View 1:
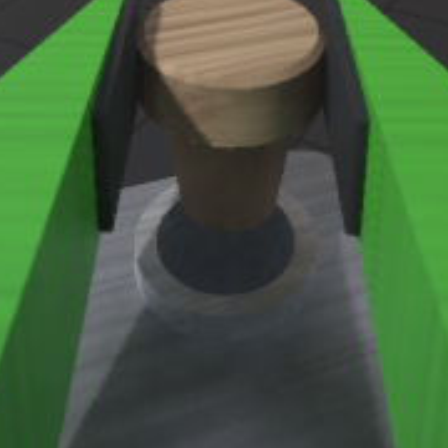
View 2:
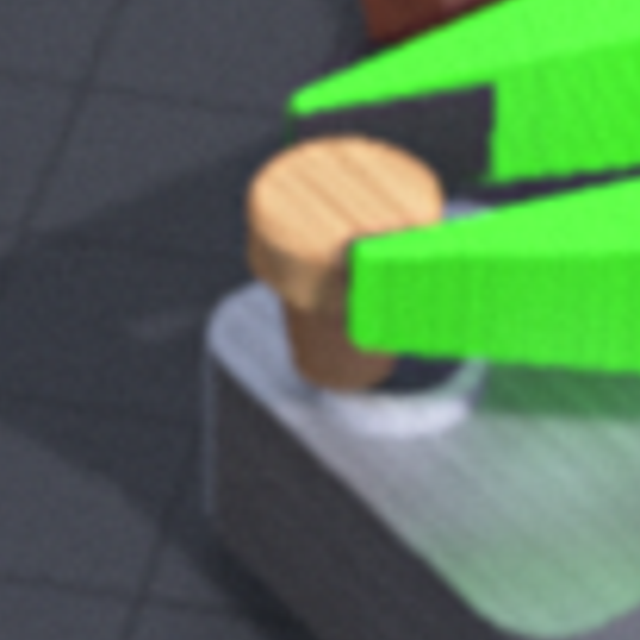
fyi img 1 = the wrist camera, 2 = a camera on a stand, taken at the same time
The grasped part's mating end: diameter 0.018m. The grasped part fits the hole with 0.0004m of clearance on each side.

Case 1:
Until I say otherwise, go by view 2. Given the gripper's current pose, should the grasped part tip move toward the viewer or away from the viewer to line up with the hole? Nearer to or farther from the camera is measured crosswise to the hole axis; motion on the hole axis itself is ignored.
away
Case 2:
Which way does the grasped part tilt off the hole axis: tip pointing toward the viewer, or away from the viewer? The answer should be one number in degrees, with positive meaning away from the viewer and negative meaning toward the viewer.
0
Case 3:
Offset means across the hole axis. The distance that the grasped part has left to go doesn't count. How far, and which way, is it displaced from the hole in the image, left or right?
7.4 mm left
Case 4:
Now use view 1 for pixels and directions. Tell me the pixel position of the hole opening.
(225, 236)
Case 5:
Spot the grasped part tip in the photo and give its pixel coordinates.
(228, 194)
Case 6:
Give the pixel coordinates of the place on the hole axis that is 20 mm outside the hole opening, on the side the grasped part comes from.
(226, 112)
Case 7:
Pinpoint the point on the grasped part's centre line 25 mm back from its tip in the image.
(230, 44)
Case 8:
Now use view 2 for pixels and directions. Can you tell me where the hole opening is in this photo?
(397, 350)
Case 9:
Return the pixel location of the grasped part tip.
(342, 357)
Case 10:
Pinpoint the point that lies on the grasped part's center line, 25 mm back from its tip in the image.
(345, 212)
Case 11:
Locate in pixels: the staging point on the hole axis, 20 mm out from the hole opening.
(400, 236)
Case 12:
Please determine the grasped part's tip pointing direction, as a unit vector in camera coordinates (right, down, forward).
[-0.07, 0.78, 0.63]
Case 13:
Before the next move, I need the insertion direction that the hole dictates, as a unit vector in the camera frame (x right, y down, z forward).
[-0.07, 0.77, 0.63]
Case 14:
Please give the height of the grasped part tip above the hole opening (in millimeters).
0.2 mm
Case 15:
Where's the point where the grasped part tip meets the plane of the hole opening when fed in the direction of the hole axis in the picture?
(342, 358)
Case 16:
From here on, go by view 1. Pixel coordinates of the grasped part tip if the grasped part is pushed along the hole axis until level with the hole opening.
(228, 195)
